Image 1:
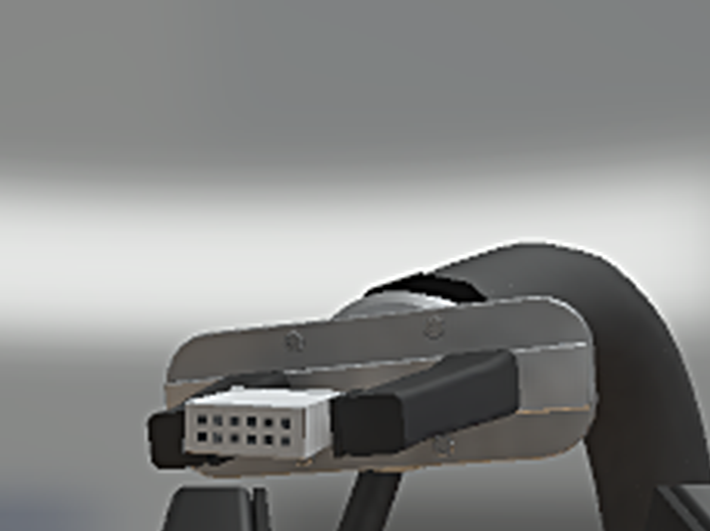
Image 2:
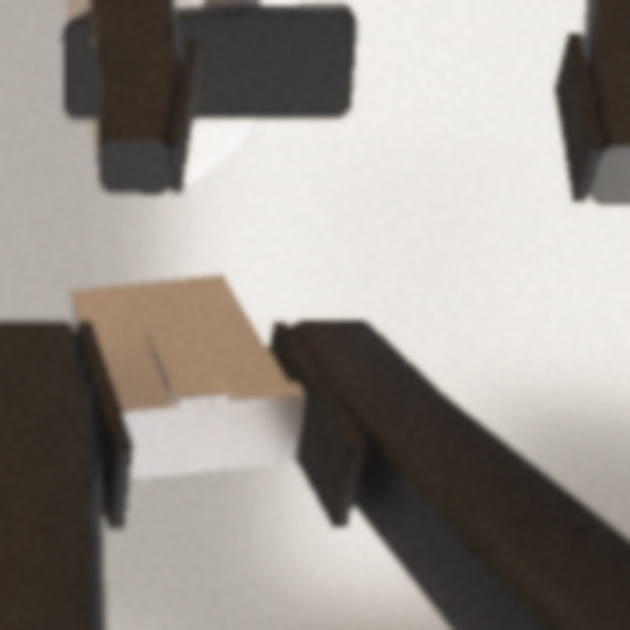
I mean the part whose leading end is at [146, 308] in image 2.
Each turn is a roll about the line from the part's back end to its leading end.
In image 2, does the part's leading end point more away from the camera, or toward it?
Away
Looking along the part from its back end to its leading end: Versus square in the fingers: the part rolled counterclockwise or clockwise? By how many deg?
Counterclockwise, 6.9°
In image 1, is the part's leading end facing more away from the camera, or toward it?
Toward
